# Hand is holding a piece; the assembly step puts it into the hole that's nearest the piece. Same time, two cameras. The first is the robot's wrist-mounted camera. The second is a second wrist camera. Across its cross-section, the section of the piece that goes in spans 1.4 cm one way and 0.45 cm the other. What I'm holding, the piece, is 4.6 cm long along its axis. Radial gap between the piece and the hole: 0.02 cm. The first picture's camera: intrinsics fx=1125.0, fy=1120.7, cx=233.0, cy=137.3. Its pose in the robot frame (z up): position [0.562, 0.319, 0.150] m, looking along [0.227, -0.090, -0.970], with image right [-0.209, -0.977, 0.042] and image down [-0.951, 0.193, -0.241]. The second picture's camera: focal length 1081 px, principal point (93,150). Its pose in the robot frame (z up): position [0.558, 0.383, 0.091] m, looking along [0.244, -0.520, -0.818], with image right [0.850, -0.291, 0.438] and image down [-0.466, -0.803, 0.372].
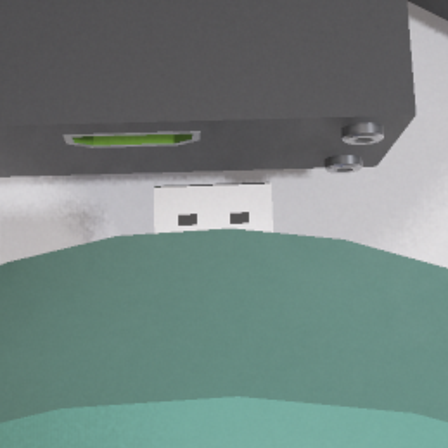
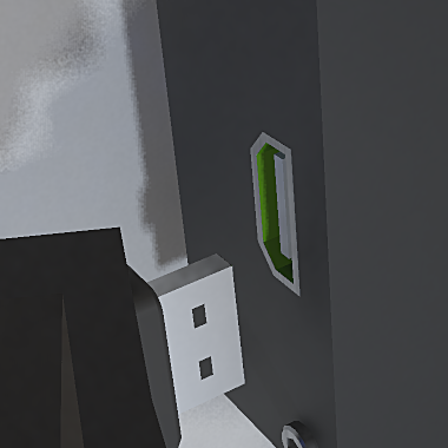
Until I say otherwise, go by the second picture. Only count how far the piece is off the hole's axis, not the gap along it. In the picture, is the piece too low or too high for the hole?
It's too low in the picture.
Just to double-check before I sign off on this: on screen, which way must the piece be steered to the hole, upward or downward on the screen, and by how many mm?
Upward, 7.4 mm
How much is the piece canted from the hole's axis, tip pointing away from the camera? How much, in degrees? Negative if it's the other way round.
0
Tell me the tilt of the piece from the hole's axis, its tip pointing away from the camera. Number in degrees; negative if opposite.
0
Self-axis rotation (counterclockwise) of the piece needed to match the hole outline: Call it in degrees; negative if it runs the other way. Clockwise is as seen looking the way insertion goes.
-1
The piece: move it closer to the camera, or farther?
Closer
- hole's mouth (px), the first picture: (133,139)
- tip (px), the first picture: (212,187)
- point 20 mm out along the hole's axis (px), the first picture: (135,304)
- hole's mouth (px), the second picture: (274,210)
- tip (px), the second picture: (228,314)
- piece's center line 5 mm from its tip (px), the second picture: (184,333)
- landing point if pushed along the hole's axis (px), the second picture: (281,291)
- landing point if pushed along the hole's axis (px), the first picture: (210,137)
